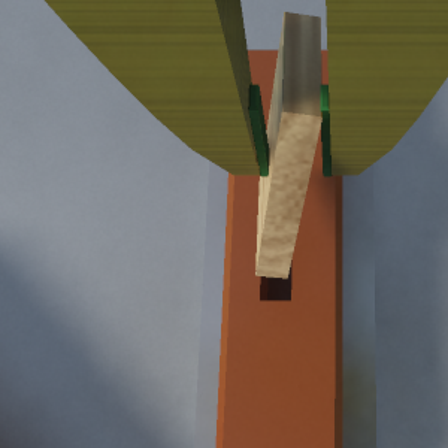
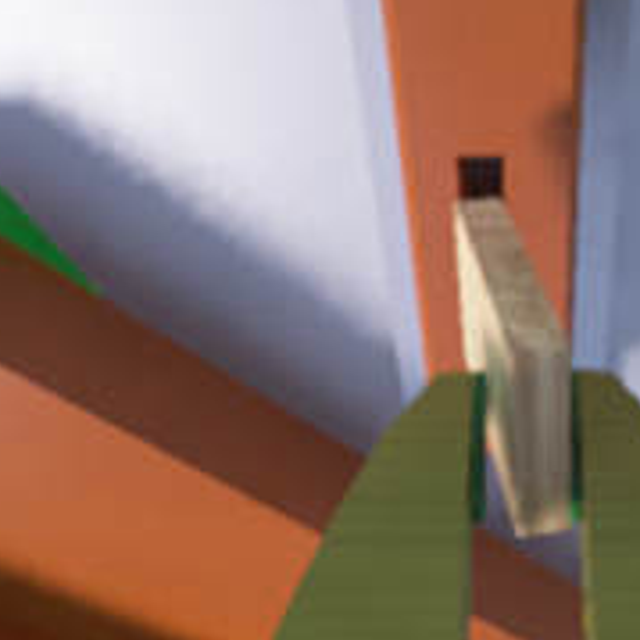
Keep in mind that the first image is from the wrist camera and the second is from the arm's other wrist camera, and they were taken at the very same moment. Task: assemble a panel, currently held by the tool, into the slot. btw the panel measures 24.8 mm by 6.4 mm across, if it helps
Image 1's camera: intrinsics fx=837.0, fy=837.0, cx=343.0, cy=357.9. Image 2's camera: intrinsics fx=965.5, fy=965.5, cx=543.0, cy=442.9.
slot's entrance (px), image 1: x=276, y=247
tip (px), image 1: x=272, y=229
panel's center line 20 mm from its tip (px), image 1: x=284, y=161
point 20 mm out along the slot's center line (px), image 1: x=269, y=204
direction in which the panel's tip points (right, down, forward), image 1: [-0.18, 0.51, 0.84]
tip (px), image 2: x=482, y=281
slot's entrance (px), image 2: x=483, y=228
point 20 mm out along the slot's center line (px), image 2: x=480, y=315
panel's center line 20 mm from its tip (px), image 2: x=506, y=347
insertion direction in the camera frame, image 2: [-0.02, -0.75, 0.66]
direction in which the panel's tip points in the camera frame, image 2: [-0.21, -0.56, 0.80]
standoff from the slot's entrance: 11 mm
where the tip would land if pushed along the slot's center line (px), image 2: x=483, y=234
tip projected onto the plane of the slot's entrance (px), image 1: x=276, y=252

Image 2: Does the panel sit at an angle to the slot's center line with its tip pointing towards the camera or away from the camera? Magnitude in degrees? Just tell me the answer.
15 degrees away

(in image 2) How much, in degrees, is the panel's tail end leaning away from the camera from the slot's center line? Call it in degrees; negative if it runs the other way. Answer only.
-15

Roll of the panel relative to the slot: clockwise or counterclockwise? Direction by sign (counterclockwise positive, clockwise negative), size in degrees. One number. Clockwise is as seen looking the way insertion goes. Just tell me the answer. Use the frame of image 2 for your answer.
0

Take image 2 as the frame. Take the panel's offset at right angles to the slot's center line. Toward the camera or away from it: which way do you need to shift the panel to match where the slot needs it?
Toward

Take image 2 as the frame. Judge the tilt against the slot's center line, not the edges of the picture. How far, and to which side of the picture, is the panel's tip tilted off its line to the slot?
10° to the left
